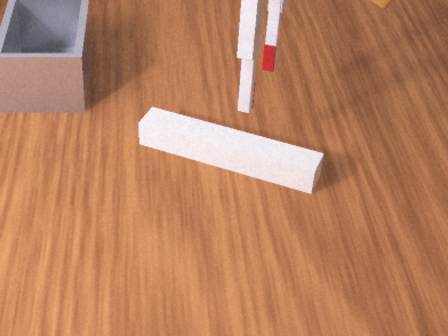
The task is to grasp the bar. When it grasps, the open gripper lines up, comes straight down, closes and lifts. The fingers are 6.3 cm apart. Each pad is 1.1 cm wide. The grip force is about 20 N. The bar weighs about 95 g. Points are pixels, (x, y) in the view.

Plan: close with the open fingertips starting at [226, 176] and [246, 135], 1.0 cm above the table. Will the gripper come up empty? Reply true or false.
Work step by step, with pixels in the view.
Way in: clear.
The fingers overlap it by 1.4 cm from their tips.
Width at the pads: 2.7 cm
Once gripped, the pads press on it about 5° from head-on.
Weight: about 95 g
Center of mass: [228, 148], 0.9 cm horizontally from the middle of where it's gripped
The pads can hold that.
Answer: false
